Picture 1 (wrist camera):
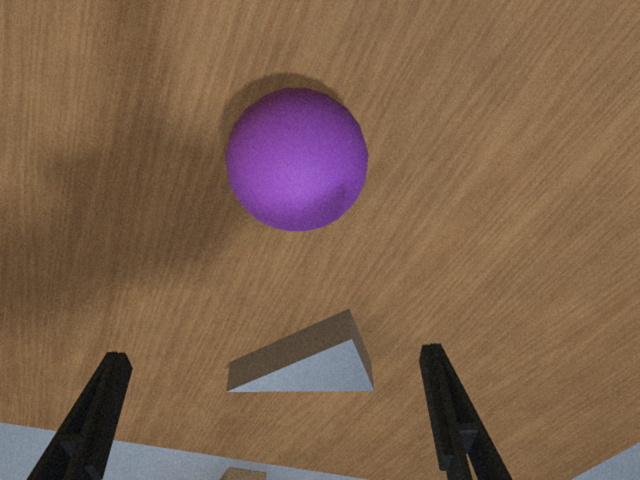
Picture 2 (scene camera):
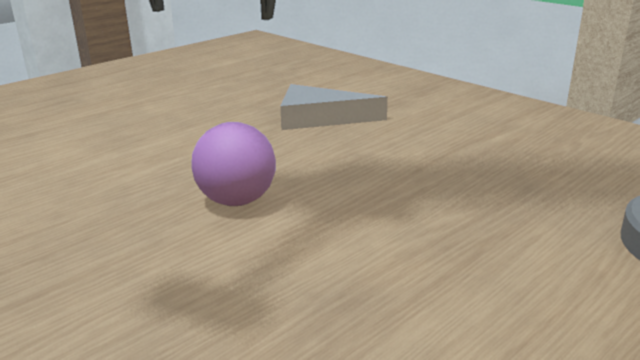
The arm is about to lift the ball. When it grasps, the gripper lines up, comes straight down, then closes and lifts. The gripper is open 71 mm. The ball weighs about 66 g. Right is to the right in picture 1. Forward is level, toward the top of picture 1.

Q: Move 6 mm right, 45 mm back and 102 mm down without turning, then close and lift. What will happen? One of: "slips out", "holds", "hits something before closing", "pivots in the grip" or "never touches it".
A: slips out
